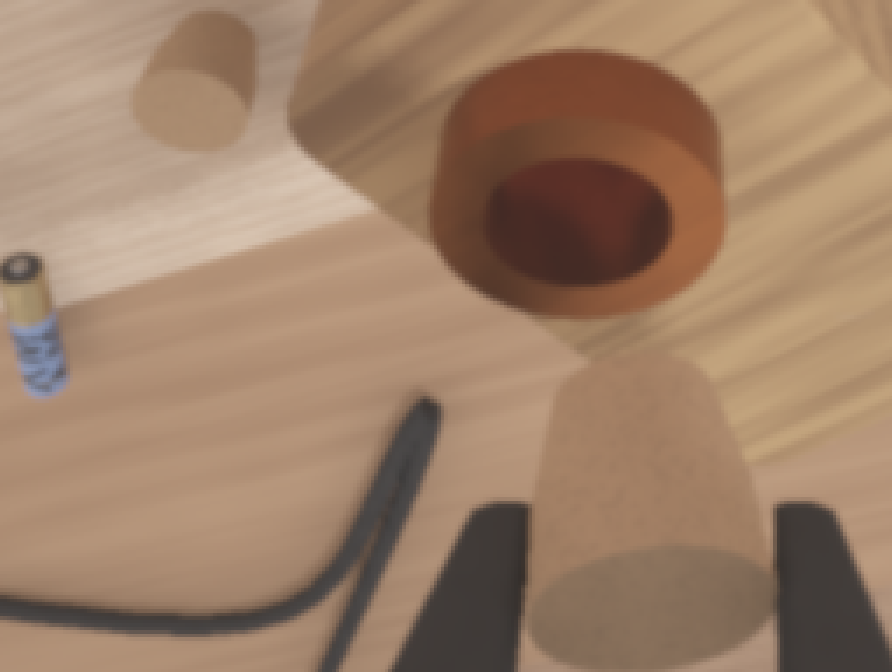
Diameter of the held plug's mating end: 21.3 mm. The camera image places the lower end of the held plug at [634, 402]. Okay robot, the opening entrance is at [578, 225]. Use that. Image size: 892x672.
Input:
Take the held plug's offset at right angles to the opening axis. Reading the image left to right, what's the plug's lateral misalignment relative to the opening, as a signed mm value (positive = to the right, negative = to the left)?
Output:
+6.5 mm
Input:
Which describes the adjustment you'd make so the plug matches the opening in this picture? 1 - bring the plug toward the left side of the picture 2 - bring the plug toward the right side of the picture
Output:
1
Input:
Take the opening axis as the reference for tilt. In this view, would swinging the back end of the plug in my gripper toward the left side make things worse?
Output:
No
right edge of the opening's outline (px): [673, 226]
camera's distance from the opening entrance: 16.0 cm
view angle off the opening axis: 48°
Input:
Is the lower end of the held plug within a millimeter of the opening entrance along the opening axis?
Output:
no
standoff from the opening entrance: 24.2 mm
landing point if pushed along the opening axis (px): [635, 224]
